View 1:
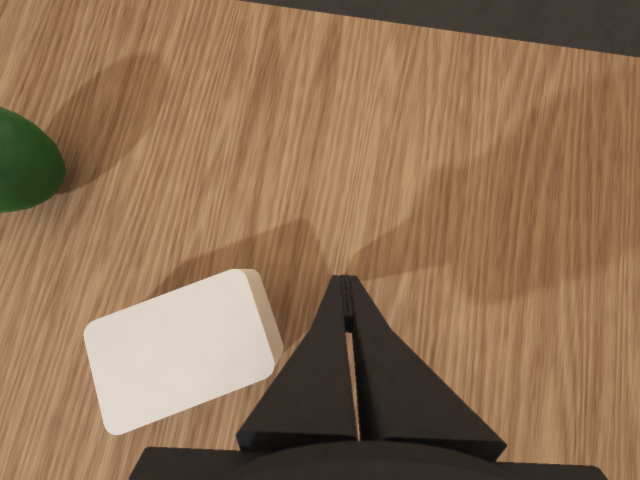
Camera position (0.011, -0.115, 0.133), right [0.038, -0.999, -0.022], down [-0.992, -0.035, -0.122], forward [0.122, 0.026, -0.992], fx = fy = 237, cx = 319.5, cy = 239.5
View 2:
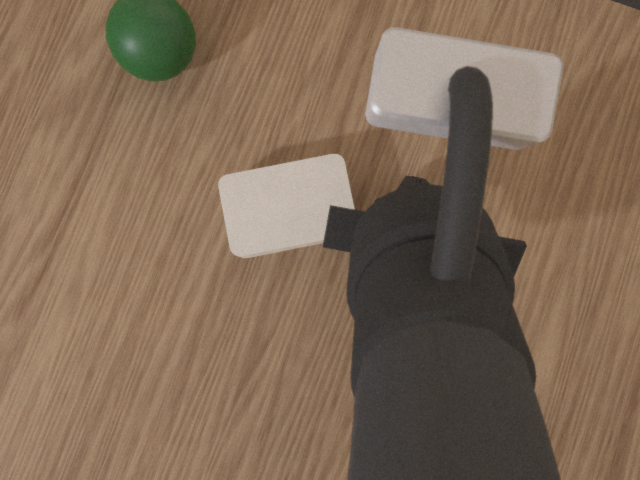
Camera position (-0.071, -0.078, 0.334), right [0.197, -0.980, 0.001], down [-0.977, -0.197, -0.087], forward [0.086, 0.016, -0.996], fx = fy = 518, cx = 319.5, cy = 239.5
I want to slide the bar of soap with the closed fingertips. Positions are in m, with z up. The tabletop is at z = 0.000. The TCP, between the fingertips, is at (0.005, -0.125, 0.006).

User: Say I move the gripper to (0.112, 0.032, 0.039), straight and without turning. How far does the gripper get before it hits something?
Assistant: All the way
